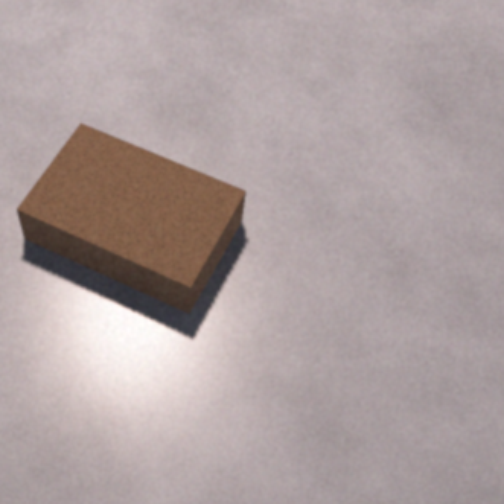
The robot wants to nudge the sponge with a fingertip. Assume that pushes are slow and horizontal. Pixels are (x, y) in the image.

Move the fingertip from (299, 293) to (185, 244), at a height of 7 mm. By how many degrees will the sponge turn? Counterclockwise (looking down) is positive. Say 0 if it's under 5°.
0
